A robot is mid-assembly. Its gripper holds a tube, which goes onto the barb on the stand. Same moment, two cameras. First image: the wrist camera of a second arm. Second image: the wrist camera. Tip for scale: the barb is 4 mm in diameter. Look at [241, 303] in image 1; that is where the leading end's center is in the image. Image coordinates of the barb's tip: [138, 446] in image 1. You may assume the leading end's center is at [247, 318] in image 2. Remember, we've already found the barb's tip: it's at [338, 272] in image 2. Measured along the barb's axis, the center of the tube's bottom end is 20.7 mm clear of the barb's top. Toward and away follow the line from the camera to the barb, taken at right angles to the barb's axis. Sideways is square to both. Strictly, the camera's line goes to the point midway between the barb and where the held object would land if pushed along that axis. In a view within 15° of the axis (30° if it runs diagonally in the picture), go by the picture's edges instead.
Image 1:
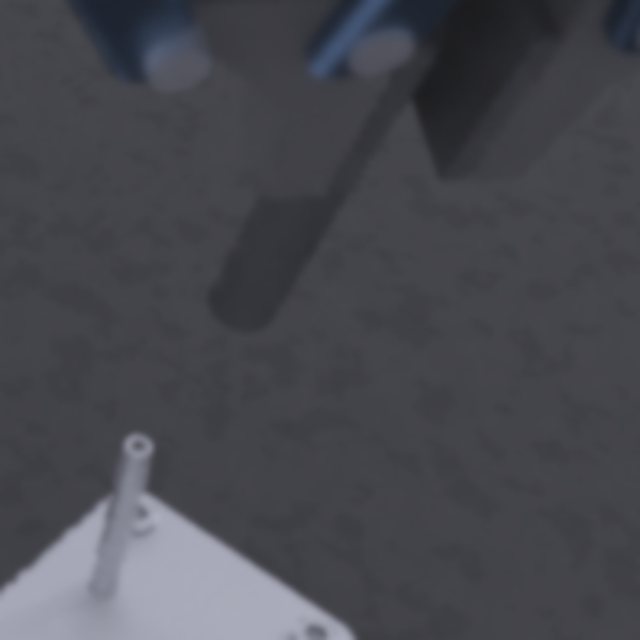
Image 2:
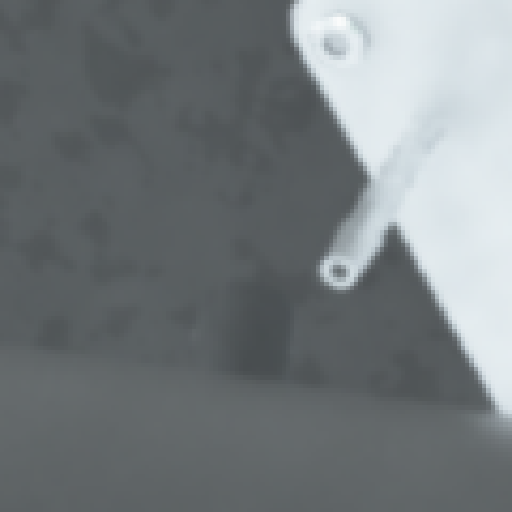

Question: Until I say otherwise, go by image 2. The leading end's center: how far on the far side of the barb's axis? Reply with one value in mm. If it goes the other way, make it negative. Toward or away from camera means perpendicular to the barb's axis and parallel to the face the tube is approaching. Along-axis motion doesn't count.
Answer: -8
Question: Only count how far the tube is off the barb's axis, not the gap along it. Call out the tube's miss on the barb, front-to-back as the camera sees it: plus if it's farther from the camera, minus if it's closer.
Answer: -8 mm
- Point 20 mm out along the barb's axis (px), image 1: [168, 326]
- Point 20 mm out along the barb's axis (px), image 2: [259, 404]
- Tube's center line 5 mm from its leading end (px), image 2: [240, 358]
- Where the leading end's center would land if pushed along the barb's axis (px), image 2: [333, 187]
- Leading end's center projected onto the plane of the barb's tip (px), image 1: [205, 427]
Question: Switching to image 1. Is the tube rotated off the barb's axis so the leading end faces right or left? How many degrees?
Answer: 7.2° left
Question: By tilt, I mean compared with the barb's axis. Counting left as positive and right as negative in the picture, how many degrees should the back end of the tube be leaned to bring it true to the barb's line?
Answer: 7.2°
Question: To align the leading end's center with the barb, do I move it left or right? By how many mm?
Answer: 7 mm left
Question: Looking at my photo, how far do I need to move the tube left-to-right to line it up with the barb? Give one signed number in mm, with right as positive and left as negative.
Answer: -7 mm
